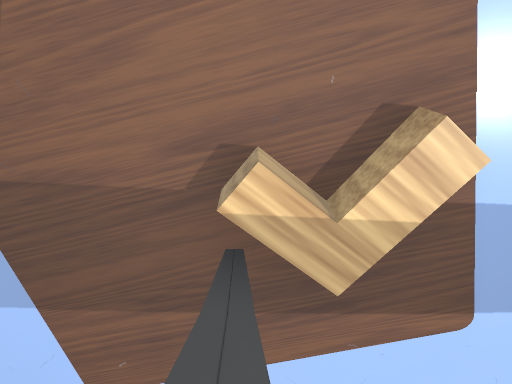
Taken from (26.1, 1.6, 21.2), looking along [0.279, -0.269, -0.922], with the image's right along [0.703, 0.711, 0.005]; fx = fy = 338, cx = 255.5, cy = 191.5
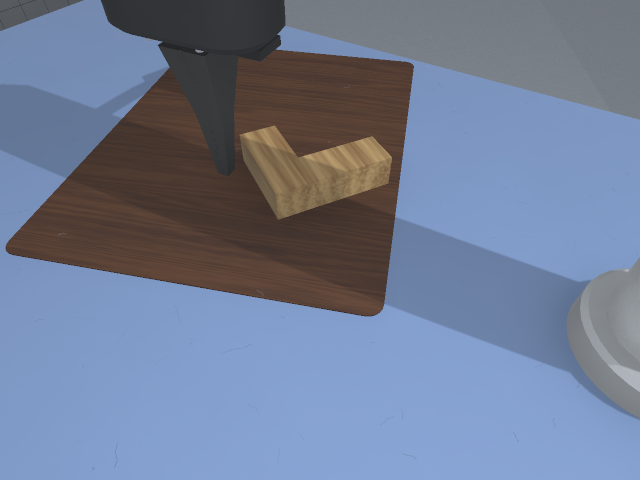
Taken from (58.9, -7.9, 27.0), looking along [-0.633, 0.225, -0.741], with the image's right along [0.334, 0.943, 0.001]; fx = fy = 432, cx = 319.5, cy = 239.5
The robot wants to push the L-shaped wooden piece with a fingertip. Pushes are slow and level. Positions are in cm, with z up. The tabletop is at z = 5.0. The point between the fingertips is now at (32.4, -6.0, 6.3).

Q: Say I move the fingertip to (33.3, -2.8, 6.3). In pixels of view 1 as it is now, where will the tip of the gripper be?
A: (293, 227)

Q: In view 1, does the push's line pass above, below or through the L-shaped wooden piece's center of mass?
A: Through it

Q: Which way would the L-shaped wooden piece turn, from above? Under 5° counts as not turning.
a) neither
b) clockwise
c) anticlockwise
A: a
